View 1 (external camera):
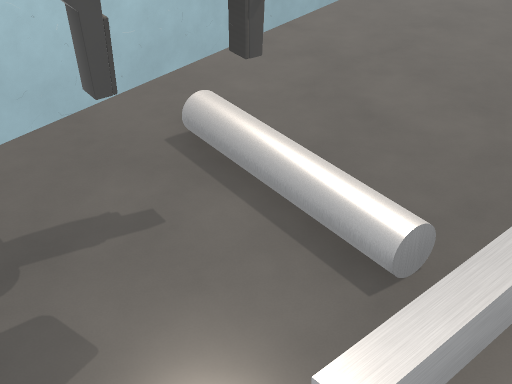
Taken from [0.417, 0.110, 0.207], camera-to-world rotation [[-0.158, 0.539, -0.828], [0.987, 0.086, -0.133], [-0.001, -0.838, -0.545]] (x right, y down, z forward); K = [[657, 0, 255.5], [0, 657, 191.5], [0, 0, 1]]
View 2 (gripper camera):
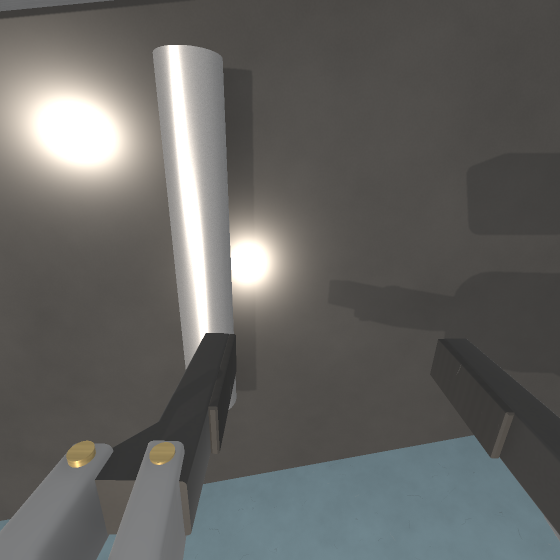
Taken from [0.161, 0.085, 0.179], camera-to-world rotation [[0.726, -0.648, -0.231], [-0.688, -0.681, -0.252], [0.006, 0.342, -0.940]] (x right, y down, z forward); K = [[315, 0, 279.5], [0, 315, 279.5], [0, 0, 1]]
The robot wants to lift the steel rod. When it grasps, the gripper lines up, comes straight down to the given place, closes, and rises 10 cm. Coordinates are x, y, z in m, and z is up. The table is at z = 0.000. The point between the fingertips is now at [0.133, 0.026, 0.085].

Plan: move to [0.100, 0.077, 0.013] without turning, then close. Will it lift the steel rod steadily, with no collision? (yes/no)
yes

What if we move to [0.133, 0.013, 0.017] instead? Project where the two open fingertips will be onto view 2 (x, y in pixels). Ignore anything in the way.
[268, 299] and [390, 302]

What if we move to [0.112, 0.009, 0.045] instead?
[242, 352] and [381, 355]

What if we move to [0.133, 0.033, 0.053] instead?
[234, 302] and [391, 306]
